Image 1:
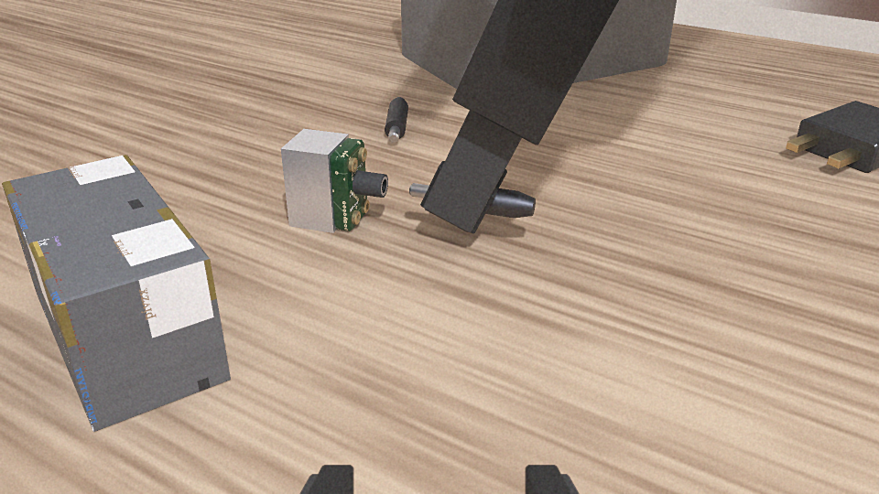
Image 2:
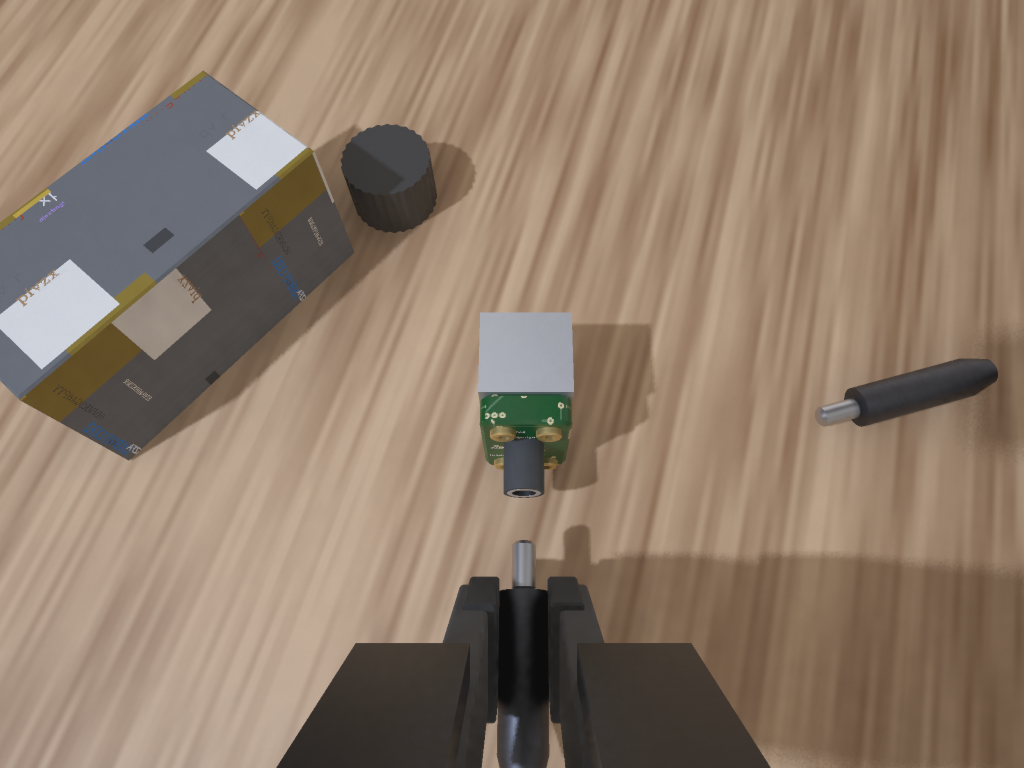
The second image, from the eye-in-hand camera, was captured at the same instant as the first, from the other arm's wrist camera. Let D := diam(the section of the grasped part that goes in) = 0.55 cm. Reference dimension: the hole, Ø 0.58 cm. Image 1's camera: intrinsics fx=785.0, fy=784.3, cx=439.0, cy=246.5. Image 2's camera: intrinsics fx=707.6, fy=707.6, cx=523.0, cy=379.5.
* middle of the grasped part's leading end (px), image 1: (410,189)
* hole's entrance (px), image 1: (384,186)
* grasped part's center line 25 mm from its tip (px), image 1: (470,197)
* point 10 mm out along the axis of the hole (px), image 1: (407,189)
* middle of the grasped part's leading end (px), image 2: (523,541)
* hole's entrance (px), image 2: (523,493)
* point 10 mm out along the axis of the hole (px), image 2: (523,535)
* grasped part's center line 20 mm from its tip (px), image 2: (523,633)
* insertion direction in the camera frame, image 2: [0.00, -0.92, 0.39]
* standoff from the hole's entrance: 11.3 mm
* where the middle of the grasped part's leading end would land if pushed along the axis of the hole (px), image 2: (523,492)
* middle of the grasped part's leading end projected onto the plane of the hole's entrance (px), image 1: (384,185)

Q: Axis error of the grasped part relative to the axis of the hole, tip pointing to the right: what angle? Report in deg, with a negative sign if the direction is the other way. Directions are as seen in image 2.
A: 0

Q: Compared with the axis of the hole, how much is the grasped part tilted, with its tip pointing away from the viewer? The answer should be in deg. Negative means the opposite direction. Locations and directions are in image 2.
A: 0
